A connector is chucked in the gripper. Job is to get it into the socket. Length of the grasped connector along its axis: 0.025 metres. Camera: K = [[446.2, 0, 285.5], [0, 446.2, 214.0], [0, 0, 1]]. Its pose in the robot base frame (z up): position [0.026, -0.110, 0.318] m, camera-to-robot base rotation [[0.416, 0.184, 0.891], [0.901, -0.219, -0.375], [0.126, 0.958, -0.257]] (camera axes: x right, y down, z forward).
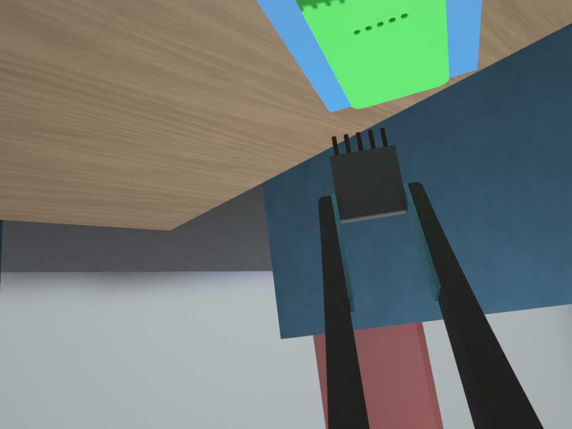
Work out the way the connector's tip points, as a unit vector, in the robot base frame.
[-0.04, 0.01, -1.00]
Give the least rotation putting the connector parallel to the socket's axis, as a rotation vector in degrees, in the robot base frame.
[0, -2, 0]
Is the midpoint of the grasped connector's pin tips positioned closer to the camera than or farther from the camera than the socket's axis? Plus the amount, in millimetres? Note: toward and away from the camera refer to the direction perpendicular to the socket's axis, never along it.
Farther, 2.7 mm
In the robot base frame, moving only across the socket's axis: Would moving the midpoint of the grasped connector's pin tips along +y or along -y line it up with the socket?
+y
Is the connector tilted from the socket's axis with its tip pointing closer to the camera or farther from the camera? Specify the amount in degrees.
Closer, 2 degrees
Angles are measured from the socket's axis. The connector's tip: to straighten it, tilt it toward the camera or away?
Away, by 2°.
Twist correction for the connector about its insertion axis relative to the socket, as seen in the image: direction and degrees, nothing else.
counterclockwise 14°
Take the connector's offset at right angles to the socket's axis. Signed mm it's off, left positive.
12.2 mm
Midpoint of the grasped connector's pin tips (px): (357, 132)
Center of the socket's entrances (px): (380, 24)
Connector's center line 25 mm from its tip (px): (373, 216)
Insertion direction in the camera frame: [-0.13, -0.96, 0.26]
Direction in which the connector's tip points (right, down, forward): [-0.13, -0.97, 0.22]
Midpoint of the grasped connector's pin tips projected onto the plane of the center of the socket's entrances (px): (341, 41)
